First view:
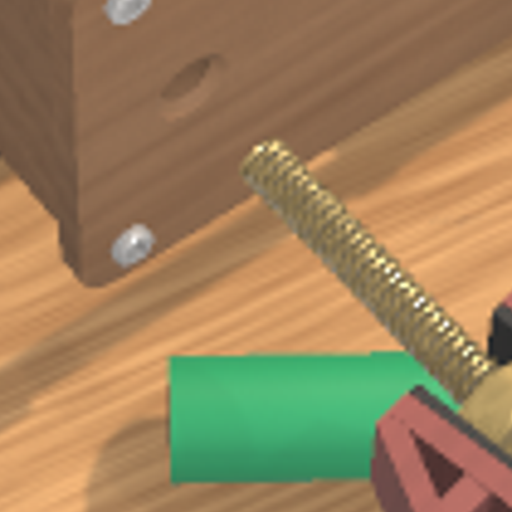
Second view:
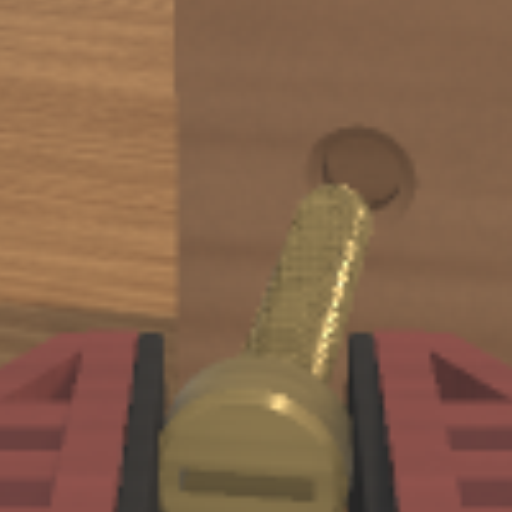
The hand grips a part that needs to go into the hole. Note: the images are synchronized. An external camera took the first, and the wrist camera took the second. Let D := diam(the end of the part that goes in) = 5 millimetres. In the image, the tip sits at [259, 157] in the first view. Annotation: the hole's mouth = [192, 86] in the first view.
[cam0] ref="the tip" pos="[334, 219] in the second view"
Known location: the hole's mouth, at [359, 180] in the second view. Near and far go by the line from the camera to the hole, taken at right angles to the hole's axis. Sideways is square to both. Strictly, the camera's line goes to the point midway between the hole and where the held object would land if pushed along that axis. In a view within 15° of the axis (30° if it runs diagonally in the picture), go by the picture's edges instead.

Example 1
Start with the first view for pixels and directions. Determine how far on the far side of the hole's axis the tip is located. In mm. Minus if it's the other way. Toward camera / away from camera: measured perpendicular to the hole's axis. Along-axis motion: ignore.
-1

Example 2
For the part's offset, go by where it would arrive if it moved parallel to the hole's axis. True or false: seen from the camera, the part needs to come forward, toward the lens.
False

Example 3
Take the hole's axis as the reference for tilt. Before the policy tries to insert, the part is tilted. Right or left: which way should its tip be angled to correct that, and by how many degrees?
Right, 2 degrees
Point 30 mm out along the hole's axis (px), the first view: [401, 318]
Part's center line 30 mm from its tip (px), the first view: [485, 391]
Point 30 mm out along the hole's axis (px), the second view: [283, 365]
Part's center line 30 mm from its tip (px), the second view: [263, 434]
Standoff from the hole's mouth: 10 mm
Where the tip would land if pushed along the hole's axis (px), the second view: [357, 166]
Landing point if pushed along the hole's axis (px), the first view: [190, 81]

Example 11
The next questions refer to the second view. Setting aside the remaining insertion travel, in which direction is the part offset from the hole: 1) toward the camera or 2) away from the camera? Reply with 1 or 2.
1

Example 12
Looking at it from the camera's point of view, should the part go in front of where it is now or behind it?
behind
